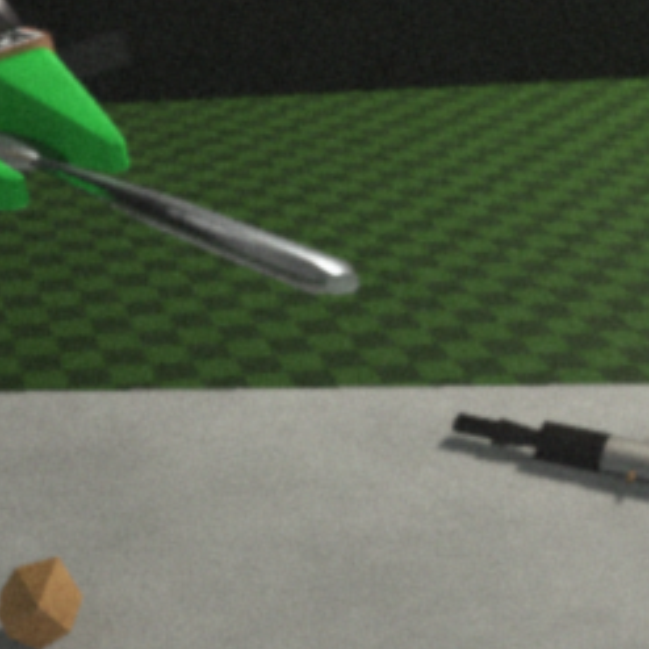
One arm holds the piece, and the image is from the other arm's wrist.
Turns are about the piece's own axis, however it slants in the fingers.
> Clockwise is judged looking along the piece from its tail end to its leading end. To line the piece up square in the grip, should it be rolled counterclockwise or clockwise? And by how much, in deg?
23° clockwise

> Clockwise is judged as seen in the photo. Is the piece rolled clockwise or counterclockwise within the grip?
Clockwise

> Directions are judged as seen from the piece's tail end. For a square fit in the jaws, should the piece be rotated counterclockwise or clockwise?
Clockwise

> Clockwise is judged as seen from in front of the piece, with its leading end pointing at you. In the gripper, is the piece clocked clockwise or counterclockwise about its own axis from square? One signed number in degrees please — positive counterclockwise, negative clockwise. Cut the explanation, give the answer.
-23
